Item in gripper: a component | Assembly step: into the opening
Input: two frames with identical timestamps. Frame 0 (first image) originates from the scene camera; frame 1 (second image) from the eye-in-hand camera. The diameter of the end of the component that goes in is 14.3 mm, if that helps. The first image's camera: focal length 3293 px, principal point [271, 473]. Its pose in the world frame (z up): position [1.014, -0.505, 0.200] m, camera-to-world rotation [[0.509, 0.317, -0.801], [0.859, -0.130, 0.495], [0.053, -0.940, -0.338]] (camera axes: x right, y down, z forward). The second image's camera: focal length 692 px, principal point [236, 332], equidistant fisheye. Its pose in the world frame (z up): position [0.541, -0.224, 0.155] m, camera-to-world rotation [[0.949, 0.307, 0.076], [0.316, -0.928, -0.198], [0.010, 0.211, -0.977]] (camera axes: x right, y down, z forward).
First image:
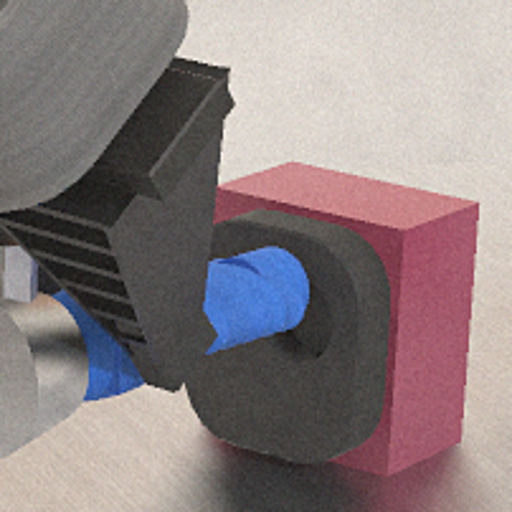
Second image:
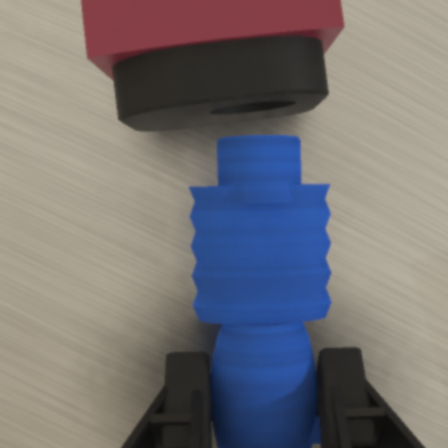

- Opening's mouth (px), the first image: [295, 319]
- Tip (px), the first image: [278, 286]
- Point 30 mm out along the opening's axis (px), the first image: [197, 357]
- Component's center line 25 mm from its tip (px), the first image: [185, 314]
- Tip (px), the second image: [258, 137]
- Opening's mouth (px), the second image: [252, 107]
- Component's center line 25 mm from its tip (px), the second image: [261, 282]
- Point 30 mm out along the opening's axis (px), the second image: [272, 270]
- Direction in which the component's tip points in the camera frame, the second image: [-0.03, -0.98, -0.21]
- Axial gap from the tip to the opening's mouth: 6.1 mm
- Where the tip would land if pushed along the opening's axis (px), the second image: [254, 102]
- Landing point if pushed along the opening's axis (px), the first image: [298, 279]

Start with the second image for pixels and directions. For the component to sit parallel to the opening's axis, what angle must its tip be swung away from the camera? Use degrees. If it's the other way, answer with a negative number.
0

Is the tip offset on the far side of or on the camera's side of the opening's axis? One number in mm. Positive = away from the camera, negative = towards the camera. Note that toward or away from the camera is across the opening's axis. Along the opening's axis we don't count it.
-7.4

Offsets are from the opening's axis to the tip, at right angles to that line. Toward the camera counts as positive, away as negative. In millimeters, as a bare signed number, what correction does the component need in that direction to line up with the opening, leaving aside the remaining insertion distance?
-7.4

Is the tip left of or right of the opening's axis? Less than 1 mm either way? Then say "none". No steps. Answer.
none

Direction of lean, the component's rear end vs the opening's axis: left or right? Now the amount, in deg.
5° left

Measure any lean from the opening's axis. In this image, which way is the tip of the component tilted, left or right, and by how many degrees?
Right, 5 degrees
